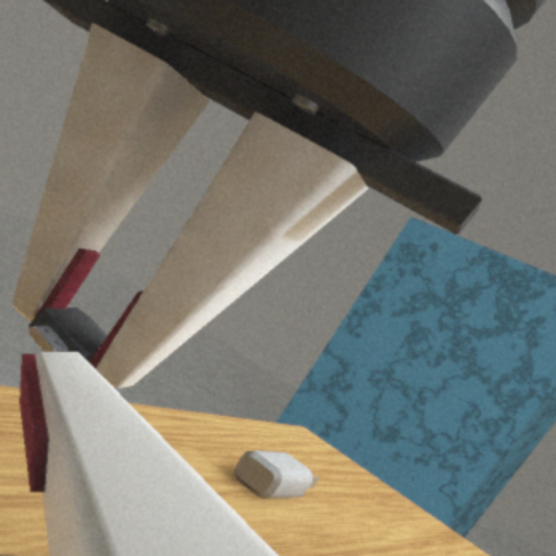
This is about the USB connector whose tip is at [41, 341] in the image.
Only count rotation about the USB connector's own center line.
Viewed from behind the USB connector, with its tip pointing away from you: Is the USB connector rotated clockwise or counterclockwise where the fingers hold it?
Counterclockwise
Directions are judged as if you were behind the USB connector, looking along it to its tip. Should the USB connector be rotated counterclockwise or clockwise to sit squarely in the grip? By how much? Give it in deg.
Clockwise, 10.4°
